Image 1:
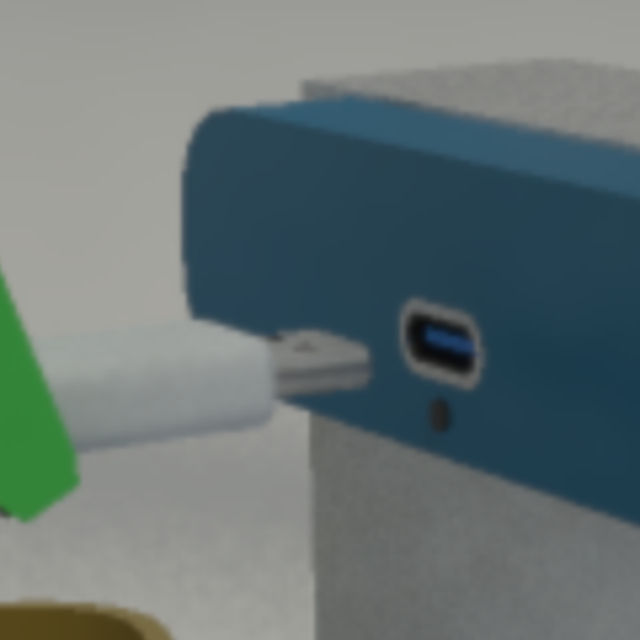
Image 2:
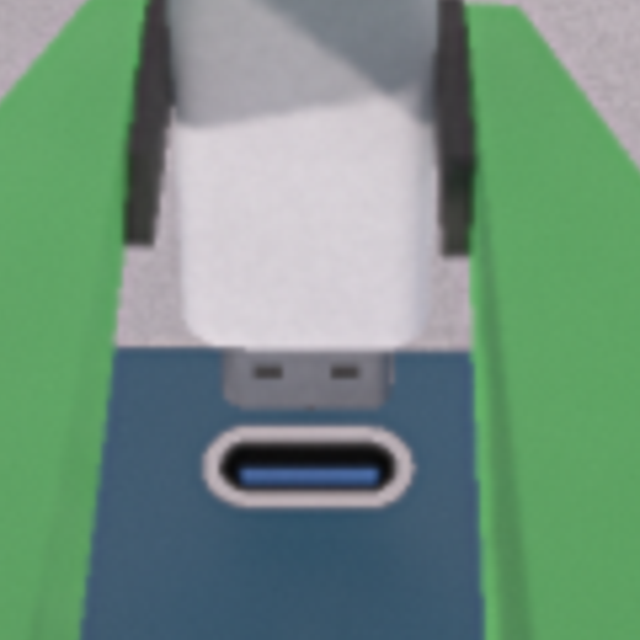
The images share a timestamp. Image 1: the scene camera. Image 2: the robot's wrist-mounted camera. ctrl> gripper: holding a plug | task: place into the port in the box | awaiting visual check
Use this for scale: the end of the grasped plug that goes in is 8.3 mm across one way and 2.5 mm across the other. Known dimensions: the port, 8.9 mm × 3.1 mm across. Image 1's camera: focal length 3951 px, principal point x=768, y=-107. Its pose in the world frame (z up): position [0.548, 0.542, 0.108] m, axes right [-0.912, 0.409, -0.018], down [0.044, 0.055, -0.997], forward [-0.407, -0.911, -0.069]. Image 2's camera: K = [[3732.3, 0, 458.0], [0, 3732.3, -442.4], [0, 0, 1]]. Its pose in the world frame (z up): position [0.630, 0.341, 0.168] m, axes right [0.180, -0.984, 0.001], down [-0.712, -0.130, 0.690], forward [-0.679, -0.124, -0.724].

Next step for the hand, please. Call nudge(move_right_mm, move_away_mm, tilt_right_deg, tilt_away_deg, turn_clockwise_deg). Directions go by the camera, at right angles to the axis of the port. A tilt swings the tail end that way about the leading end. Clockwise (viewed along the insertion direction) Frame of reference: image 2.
nudge(0.0, -0.1, 0, 0, 0)
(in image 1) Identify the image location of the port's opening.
x=440, y=343
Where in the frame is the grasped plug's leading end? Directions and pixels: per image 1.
x=341, y=357
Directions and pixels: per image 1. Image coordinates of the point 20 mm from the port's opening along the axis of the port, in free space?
x=133, y=383
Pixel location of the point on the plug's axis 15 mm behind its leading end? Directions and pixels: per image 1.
x=106, y=388
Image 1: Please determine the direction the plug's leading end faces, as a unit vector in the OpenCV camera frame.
[0.84, -0.05, 0.55]
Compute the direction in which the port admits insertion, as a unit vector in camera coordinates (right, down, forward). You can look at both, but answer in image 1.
[0.84, -0.05, 0.55]
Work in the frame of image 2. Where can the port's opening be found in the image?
x=308, y=467
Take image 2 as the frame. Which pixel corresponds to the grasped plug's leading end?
x=307, y=389
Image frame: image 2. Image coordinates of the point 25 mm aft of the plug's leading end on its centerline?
x=304, y=64
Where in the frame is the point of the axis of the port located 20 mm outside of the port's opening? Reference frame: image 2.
x=306, y=225
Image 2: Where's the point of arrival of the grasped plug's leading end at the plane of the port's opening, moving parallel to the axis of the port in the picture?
x=308, y=465
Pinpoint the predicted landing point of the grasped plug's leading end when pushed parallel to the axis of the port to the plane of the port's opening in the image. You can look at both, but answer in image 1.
x=440, y=344
